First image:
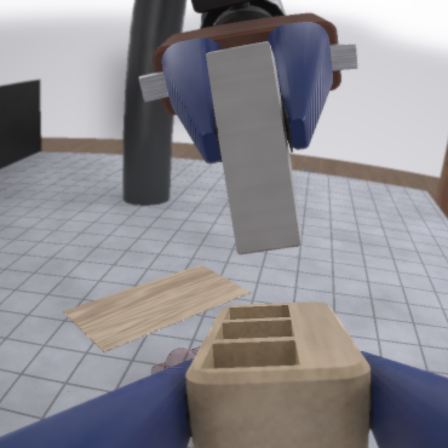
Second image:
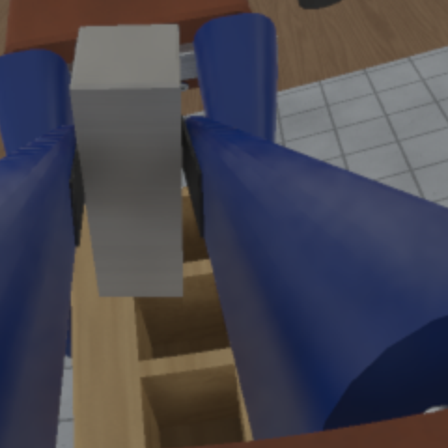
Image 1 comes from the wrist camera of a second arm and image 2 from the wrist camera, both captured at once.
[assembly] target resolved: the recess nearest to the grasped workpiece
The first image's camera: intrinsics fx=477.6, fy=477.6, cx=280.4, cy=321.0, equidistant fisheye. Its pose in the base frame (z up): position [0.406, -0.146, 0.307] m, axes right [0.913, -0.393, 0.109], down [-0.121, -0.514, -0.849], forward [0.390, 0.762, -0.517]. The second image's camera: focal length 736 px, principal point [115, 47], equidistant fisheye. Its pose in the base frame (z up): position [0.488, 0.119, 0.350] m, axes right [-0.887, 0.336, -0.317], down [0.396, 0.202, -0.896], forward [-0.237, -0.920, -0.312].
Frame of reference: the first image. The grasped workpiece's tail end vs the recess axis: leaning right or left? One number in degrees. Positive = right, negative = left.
-6

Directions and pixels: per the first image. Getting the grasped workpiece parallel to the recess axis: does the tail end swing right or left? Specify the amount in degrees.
Right, 6°

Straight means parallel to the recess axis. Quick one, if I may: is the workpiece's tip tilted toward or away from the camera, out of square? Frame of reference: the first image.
Away

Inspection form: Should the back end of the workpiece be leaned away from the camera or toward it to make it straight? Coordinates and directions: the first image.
The back end should be leaned 3° away from the camera.

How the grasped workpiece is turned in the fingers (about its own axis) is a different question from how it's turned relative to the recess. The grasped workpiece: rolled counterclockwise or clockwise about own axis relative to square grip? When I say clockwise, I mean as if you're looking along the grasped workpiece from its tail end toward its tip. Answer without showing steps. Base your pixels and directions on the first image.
Clockwise

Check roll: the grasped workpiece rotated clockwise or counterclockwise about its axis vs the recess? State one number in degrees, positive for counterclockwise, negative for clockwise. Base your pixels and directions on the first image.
-5
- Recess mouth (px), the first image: [255, 329]
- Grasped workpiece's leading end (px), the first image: [271, 247]
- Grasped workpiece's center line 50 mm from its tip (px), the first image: [247, 88]
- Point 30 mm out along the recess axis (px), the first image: [250, 234]
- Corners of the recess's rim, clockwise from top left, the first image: [222, 322], [291, 319], [294, 336], [214, 339]
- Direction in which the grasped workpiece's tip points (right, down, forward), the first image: [0.15, 0.95, 0.26]
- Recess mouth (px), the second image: [180, 315]
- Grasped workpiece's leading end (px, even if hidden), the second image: [141, 266]
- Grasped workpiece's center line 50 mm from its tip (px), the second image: [130, 102]
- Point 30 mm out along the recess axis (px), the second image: [166, 251]
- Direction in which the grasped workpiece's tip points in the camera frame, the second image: [0.07, 0.81, 0.58]
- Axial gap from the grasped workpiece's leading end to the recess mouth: 26 mm
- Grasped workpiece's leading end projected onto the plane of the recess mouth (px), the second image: [156, 319]
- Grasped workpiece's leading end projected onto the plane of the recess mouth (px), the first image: [275, 328]

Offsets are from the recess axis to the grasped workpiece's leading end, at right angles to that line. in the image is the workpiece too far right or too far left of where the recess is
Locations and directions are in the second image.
too far left

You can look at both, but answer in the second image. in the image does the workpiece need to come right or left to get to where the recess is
right
